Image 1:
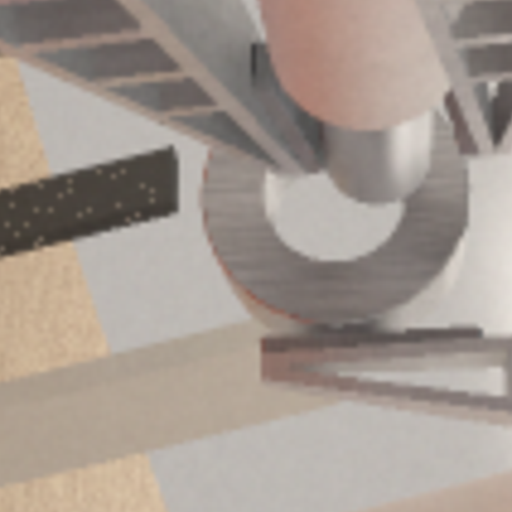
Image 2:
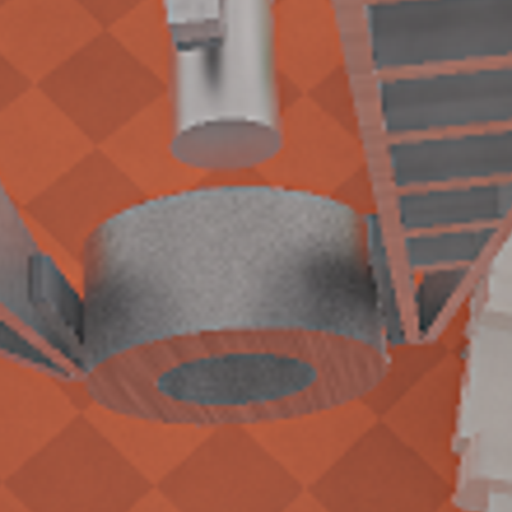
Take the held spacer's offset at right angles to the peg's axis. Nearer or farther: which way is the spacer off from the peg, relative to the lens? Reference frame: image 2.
Farther
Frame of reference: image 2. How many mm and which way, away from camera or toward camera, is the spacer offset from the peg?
5.4 mm away from the camera.
